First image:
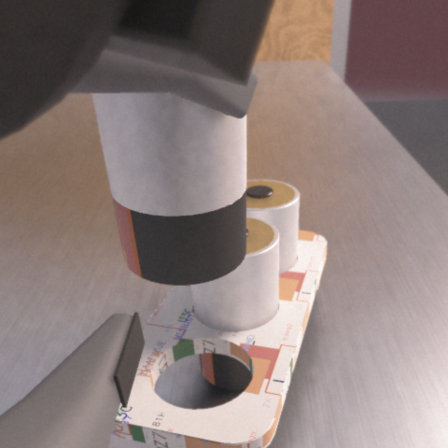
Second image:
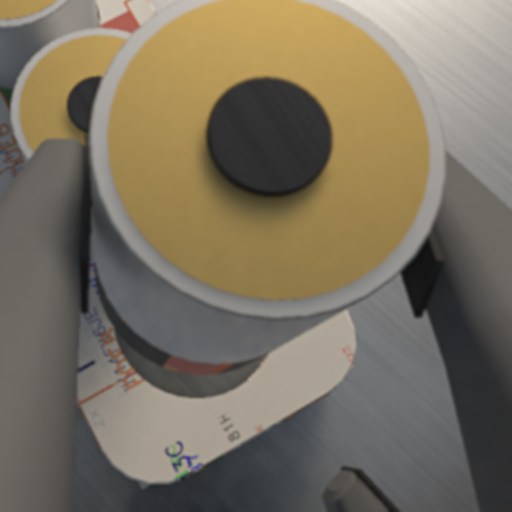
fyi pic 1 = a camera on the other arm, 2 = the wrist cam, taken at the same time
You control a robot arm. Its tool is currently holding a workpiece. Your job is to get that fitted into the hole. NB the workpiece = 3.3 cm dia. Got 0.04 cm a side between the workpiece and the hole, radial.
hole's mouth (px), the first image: (202, 370)
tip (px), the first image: (186, 251)
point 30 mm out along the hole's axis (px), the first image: (193, 294)
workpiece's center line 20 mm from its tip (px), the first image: (179, 181)
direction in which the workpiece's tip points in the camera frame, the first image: [-0.01, 0.77, 0.63]
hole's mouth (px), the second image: (193, 312)
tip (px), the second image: (198, 267)
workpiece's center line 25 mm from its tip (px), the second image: (218, 230)
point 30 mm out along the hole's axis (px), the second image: (201, 284)
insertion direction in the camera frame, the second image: [0.06, 0.35, 0.94]
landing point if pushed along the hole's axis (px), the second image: (187, 311)
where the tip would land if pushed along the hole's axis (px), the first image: (200, 368)
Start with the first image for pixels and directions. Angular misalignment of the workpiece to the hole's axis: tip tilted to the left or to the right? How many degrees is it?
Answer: 1.2° left
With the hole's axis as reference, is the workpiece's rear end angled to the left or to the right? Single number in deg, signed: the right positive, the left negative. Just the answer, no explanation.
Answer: +1.2
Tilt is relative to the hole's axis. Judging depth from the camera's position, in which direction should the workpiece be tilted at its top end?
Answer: Away from the camera's position
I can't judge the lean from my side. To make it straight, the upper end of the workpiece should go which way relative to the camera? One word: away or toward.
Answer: away
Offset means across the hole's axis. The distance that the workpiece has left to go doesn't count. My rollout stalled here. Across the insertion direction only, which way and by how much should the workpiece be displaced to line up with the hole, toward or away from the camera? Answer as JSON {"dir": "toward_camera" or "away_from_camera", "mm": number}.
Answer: {"dir": "toward_camera", "mm": 1.1}
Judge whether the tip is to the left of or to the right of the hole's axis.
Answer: left
